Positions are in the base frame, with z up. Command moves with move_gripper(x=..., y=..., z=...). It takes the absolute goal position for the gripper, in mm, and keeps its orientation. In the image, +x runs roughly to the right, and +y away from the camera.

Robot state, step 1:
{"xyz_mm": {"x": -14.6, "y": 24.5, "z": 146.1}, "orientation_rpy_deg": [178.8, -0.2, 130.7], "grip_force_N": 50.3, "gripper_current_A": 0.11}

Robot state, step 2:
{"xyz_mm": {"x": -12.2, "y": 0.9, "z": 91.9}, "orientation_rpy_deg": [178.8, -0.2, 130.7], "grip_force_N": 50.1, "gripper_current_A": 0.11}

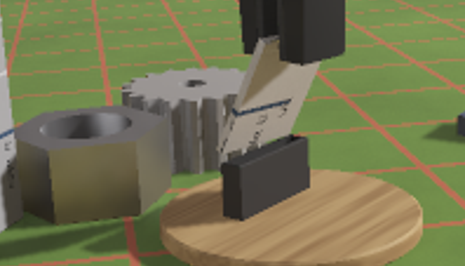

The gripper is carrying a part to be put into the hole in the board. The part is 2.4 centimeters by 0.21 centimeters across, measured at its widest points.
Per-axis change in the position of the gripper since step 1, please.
{"x": 2.4, "y": -23.6, "z": -54.2}
